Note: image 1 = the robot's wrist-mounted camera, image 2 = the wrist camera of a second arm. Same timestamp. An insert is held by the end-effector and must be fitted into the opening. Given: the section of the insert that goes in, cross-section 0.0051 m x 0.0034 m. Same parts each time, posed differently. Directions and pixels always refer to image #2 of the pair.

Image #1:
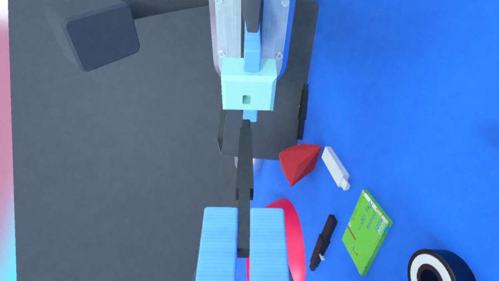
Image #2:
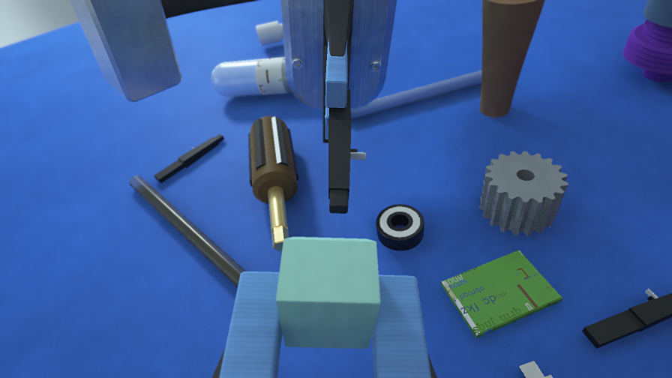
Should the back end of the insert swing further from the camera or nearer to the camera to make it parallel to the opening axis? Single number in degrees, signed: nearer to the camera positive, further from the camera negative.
0
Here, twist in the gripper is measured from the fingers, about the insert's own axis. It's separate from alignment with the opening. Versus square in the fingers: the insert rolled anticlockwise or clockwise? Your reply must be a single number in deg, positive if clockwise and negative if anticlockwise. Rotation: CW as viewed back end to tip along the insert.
0
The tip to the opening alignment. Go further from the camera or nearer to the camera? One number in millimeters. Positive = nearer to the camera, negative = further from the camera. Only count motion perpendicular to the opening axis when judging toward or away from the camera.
0.0
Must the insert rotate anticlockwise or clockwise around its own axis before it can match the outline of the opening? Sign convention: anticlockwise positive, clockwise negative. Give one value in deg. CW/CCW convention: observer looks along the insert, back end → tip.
0
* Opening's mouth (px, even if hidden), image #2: [338, 260]
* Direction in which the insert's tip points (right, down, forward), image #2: [-0.01, 0.74, -0.67]

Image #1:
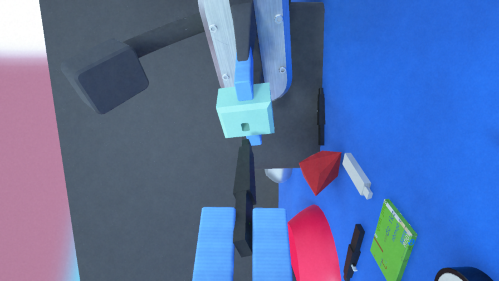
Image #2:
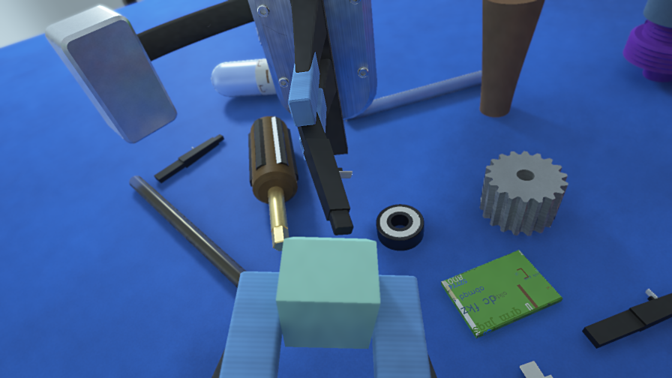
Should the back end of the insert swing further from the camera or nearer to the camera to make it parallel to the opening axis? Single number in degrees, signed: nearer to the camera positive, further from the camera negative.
2
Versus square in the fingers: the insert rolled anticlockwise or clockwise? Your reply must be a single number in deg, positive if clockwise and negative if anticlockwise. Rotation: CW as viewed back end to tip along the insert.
-20
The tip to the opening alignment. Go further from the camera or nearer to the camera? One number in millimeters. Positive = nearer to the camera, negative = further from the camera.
0.5
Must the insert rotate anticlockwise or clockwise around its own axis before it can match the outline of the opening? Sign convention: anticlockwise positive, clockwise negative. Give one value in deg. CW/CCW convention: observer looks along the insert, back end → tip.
-10
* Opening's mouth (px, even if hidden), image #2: [338, 260]
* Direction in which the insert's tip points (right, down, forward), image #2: [0.24, 0.70, -0.67]

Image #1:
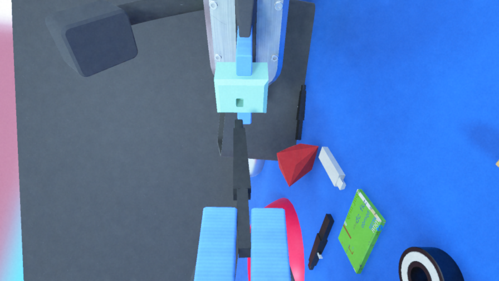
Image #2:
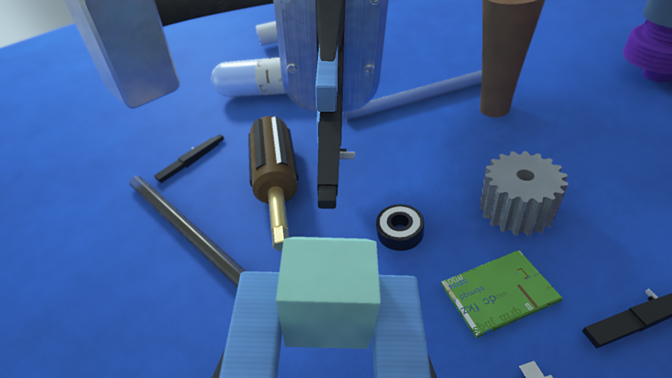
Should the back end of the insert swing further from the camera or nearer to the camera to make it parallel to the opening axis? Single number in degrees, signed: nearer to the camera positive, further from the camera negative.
4
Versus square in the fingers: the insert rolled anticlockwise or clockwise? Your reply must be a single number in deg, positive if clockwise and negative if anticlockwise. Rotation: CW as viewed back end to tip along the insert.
0
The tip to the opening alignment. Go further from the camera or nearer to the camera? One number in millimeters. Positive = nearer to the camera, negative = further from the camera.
0.1
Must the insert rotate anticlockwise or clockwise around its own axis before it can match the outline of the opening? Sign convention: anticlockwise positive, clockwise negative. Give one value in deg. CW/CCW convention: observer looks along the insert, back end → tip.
1
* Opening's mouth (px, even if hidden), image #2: [338, 260]
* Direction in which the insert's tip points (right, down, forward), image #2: [-0.01, 0.70, -0.72]
